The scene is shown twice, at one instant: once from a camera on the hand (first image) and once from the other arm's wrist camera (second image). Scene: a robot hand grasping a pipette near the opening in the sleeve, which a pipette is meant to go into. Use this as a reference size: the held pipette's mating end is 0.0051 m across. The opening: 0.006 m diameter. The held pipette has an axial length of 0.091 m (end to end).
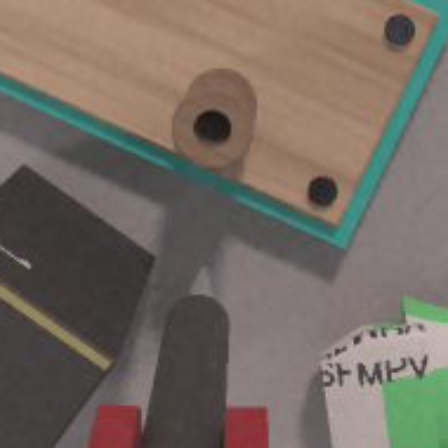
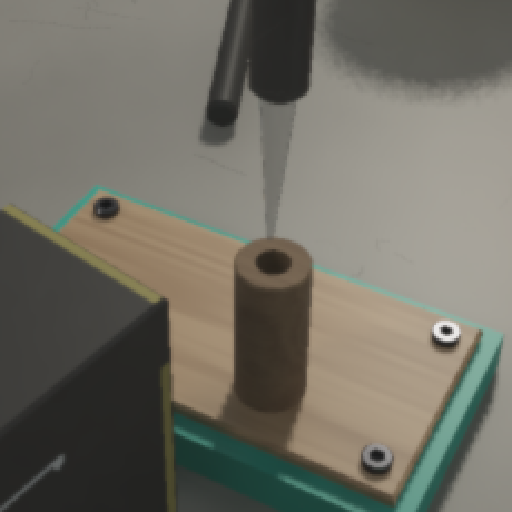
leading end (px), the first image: [204, 270]
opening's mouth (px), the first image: [212, 129]
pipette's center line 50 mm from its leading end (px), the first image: [189, 390]
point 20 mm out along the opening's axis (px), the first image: [205, 150]
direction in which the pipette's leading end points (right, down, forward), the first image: [-0.03, -0.16, 0.99]
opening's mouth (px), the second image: [273, 262]
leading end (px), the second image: [269, 238]
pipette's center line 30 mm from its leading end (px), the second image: [280, 62]
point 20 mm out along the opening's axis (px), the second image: [276, 166]
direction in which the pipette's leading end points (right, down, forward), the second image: [-0.03, 0.81, 0.59]
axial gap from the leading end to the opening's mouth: 20.7 mm
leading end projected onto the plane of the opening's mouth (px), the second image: [267, 340]
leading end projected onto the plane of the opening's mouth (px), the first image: [211, 236]
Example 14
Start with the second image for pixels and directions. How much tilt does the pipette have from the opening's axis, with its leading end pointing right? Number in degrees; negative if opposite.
-1
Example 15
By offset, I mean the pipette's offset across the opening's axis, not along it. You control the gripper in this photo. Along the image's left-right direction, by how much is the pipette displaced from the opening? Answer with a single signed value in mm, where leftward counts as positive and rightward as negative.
+0.7 mm
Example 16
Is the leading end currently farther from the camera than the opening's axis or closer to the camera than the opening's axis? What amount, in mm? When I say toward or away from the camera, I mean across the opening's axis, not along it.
closer, 17.3 mm
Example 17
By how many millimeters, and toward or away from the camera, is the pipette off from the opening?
17.3 mm toward the camera.
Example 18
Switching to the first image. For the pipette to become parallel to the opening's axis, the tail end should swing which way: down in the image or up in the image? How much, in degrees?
0°
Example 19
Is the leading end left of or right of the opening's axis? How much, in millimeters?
left, 0.3 mm
